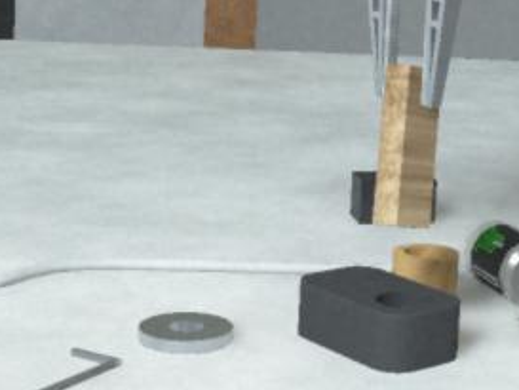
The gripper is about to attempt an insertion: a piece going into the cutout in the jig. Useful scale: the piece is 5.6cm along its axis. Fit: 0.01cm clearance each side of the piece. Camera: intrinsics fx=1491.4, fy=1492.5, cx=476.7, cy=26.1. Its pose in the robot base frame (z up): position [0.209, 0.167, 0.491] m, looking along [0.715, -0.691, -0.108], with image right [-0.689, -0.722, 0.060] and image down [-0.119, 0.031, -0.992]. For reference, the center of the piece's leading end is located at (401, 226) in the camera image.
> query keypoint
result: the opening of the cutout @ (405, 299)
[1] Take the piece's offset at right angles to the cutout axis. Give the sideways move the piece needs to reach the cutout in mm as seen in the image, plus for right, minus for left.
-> +3 mm
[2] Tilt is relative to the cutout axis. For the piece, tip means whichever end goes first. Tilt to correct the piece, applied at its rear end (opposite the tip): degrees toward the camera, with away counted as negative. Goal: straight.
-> 15°
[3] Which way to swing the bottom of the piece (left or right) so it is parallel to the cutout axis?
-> Right
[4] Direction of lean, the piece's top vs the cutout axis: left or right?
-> Right
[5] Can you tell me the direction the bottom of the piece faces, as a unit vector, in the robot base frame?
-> [-0.17, 0.19, -0.97]
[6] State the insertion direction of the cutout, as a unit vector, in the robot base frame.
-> [0.00, 0.00, -1.00]
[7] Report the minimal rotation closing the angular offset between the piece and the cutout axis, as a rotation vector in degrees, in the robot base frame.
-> [-11, -10, 0]
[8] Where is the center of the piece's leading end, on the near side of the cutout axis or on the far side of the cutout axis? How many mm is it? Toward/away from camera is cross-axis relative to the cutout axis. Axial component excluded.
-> Unclear from this view: probably between 2 mm to the near side and 8 mm to the far side. A closer look or another angle would help.
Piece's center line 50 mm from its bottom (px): (413, 84)
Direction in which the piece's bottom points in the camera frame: [-0.08, 0.99, -0.15]
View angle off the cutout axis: 73°
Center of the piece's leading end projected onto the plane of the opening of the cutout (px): (397, 296)
